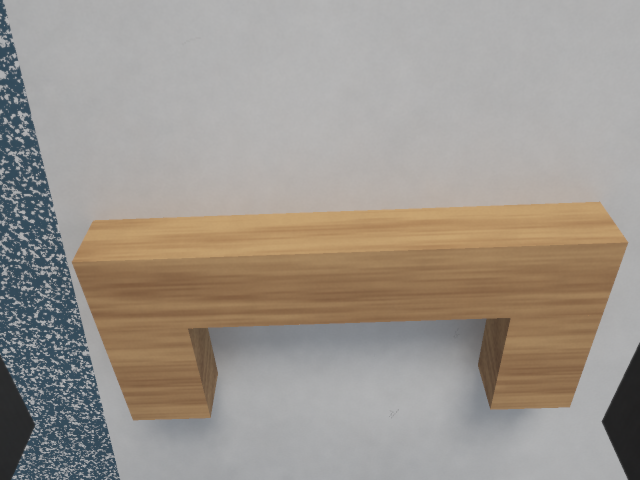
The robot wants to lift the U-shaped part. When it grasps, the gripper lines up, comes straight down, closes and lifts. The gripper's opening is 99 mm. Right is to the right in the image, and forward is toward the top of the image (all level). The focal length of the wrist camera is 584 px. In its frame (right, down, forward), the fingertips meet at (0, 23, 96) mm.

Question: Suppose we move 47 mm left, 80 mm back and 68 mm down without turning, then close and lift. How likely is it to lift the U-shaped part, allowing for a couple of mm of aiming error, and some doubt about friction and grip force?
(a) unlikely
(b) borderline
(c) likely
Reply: c

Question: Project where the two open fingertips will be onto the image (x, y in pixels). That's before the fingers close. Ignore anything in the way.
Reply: (33, 375) and (325, 374)

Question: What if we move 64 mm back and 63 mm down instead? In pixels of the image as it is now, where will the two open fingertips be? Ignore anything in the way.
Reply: (161, 354) and (474, 352)

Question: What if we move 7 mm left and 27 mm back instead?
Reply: (26, 475) and (540, 471)
